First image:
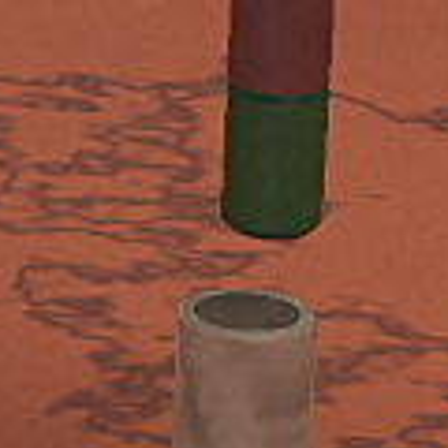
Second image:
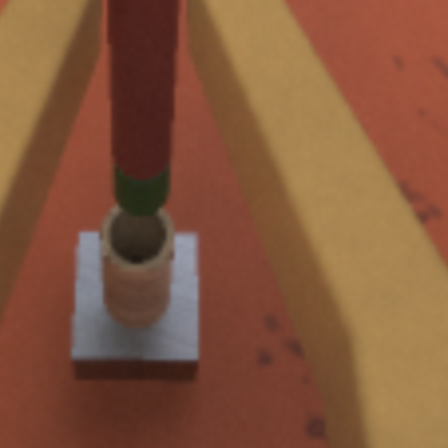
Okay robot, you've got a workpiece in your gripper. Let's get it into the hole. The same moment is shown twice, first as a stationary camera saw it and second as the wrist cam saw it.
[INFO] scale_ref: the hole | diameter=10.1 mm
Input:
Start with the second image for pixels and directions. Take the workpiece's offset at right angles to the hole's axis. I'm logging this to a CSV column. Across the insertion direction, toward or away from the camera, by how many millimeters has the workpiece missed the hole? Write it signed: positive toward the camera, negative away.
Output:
-3.3
